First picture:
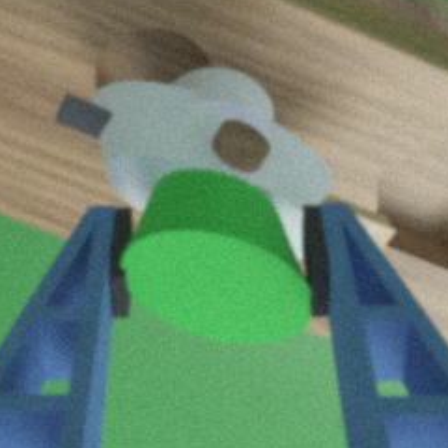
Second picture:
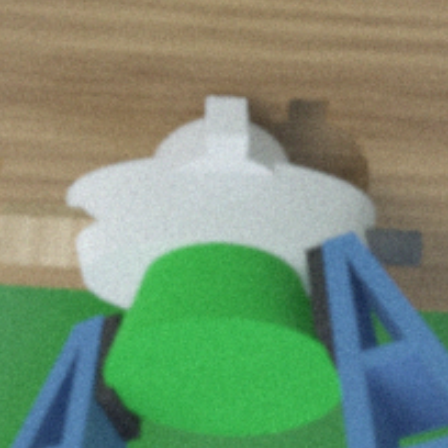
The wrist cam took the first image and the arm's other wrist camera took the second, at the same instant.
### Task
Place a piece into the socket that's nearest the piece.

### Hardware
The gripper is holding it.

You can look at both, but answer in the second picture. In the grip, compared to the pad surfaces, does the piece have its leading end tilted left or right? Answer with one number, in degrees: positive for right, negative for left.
0

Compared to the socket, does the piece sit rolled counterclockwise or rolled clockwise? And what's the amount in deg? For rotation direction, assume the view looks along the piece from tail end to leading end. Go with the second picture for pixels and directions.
0°

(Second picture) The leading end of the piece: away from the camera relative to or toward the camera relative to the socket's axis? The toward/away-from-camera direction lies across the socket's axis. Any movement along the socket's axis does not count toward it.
toward

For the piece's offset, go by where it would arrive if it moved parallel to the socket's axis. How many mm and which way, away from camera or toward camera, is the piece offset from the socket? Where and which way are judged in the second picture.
3 mm toward the camera.

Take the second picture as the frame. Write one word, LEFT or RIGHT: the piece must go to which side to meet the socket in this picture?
RIGHT
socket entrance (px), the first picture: [154, 81]
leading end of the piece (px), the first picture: [214, 116]
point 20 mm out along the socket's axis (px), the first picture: [149, 150]
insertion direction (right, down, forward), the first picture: [0.07, -0.51, 0.86]
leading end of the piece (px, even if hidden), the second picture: [219, 175]
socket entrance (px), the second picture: [298, 180]
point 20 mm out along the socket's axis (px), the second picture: [310, 265]
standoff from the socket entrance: 1 mm
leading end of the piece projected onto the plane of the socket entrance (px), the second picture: [219, 169]
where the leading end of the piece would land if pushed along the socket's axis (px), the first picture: [213, 112]

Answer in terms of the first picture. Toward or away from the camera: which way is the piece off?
Away from the camera

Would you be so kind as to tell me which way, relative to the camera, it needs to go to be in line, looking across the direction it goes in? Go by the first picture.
Toward the camera
